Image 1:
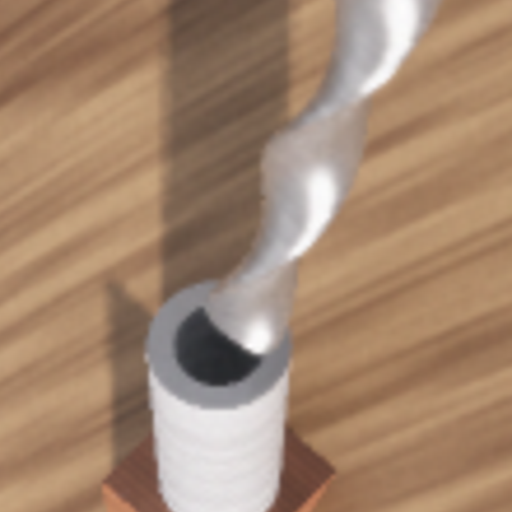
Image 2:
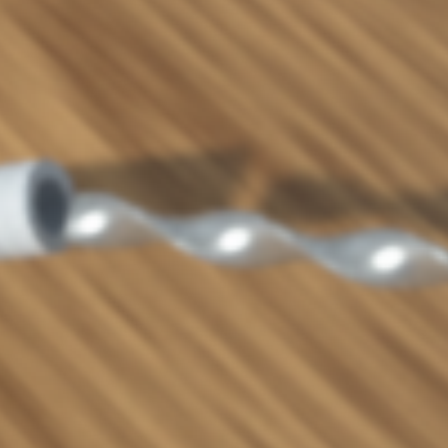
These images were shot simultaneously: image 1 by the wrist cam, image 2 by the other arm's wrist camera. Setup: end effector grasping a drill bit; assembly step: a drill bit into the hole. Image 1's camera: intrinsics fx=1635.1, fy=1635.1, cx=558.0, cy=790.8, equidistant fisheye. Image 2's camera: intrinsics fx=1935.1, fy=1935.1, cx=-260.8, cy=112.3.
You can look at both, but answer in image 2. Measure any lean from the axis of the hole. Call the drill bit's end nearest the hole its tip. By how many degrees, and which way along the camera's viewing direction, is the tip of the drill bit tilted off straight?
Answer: 11.6° toward the camera
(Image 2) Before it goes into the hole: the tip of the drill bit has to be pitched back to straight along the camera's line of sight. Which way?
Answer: Away from the lens
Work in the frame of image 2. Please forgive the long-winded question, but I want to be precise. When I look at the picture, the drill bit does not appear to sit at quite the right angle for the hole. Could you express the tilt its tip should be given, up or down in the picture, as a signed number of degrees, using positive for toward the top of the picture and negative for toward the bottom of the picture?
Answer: -13.6°
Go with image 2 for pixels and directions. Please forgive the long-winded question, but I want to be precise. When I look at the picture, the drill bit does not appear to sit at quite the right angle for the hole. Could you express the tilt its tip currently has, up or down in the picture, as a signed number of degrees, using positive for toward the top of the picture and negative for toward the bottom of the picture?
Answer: +13.6°
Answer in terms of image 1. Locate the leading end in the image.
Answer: (240, 326)
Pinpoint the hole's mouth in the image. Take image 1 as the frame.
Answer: (219, 344)
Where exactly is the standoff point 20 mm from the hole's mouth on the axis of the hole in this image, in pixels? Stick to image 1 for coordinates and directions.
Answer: (221, 198)
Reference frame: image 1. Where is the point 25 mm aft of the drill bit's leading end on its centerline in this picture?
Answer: (351, 69)
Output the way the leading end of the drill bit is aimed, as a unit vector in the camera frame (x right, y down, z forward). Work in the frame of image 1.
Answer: [-0.40, 0.37, 0.84]
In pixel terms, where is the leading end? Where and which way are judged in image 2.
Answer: (73, 217)
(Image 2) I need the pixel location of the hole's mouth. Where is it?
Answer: (51, 206)
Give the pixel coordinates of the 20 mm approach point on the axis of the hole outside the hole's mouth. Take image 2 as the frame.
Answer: (219, 185)
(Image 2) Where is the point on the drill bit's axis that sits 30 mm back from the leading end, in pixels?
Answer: (362, 255)
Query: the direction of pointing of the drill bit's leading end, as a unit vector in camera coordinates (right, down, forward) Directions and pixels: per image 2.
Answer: [-0.86, -0.10, 0.50]
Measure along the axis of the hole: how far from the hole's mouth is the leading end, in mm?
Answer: 2.5 mm
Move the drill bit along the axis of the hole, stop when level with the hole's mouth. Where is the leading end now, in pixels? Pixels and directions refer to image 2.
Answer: (53, 219)
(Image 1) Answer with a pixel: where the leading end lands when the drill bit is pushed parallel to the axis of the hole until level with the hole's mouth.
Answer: (240, 342)
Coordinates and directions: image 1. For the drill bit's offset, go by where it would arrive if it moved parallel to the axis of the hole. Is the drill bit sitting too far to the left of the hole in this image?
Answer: No
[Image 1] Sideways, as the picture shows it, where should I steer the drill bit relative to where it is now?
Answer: Further left
